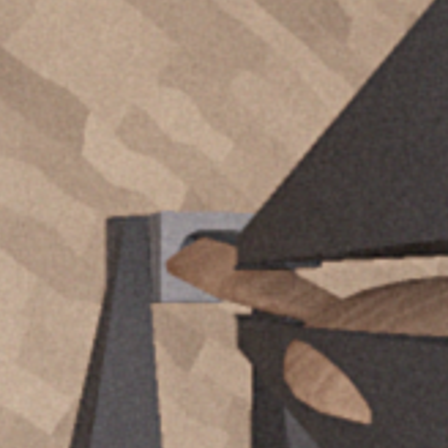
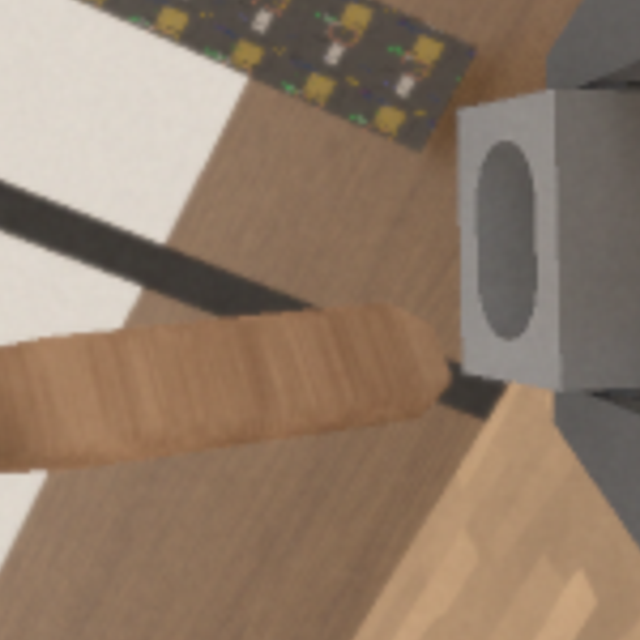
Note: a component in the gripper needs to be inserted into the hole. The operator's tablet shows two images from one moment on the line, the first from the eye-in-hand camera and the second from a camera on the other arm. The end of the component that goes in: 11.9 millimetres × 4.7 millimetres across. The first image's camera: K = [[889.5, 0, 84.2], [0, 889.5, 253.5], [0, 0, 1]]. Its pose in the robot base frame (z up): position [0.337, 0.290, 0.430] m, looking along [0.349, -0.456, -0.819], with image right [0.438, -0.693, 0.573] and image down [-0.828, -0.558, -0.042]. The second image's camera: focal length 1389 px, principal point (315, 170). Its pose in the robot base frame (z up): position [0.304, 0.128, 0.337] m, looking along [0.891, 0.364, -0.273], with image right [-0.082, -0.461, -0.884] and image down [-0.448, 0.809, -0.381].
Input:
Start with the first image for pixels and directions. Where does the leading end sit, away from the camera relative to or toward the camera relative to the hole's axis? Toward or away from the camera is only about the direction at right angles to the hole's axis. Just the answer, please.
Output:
Toward
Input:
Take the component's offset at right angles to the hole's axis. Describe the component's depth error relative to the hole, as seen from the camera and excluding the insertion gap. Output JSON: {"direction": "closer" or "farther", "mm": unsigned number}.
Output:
{"direction": "closer", "mm": 11.0}
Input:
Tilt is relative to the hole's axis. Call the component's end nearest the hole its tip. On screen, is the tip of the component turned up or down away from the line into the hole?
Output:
up
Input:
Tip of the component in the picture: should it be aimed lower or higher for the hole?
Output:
lower
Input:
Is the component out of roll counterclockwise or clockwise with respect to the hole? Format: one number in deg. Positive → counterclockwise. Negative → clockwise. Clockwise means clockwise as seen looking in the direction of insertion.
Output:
+30
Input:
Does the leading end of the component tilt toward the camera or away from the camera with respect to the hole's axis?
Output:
Away
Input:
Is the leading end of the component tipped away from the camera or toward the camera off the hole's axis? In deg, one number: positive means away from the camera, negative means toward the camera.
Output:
+4
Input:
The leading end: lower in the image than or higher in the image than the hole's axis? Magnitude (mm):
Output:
Higher, 0.9 mm
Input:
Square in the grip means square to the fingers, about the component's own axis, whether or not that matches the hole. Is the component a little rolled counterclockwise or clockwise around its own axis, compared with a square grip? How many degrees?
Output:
Counterclockwise, 30°
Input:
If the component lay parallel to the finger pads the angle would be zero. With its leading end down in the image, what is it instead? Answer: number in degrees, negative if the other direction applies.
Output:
-8
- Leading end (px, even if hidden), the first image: (185, 255)
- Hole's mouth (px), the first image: (219, 256)
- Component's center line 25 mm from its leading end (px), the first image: (220, 269)
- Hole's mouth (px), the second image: (505, 240)
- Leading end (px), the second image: (434, 355)
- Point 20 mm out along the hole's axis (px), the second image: (314, 242)
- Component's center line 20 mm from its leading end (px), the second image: (246, 378)
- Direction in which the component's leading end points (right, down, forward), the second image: [0.89, -0.04, 0.46]
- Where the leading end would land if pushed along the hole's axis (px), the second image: (507, 352)
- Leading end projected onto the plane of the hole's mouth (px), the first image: (173, 256)
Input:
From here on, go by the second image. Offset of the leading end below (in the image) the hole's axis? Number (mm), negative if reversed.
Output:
+11.0
